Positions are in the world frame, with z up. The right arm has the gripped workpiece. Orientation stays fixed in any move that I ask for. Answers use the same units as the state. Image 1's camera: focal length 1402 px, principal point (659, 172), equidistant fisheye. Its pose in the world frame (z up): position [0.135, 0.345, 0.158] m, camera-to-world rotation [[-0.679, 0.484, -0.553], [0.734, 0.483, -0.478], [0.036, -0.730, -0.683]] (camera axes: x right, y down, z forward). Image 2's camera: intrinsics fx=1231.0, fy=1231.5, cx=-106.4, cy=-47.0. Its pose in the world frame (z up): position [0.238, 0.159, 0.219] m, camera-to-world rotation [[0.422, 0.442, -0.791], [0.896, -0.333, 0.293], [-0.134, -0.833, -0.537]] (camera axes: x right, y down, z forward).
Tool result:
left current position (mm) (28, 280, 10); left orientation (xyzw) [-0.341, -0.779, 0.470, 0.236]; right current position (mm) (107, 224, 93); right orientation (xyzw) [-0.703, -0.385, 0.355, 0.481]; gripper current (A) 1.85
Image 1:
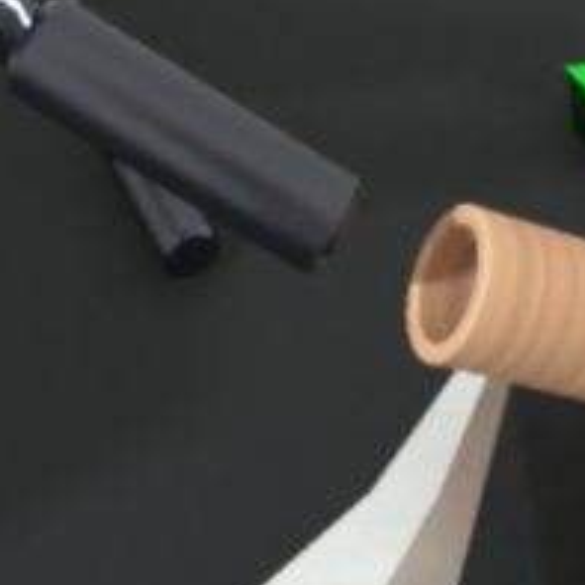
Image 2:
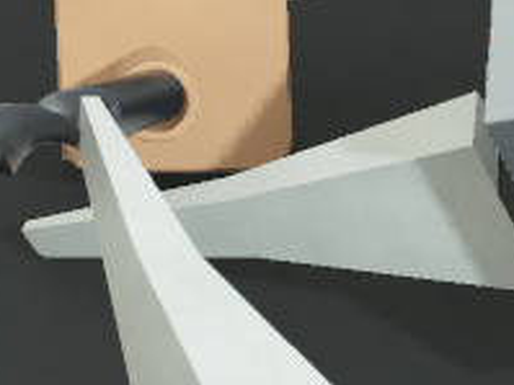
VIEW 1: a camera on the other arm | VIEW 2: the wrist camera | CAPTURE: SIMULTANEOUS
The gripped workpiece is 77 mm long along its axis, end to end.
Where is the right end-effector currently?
(107, 224, 93)
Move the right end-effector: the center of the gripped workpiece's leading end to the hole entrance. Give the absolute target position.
(99, 229, 83)
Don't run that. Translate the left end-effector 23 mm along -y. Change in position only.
(0, -23, 0)
